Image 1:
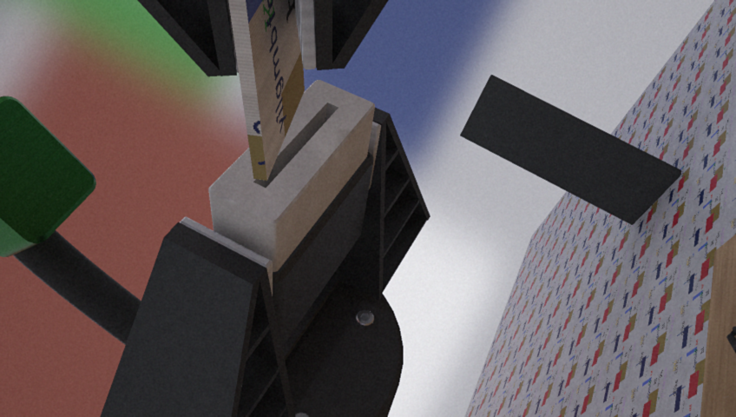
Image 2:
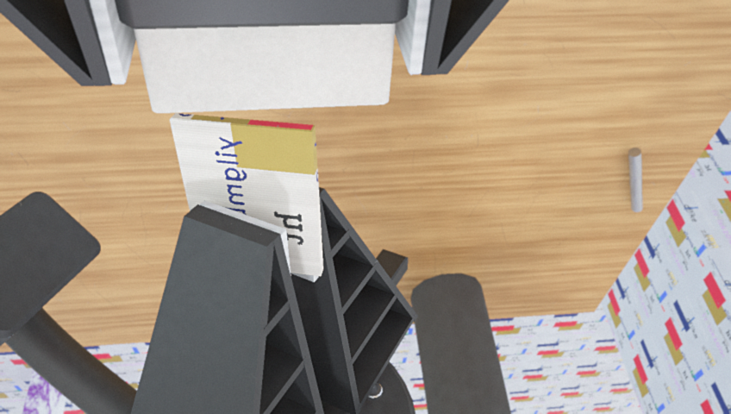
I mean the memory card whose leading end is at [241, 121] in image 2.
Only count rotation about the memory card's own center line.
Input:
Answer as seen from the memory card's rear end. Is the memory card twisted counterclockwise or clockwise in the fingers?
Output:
Clockwise
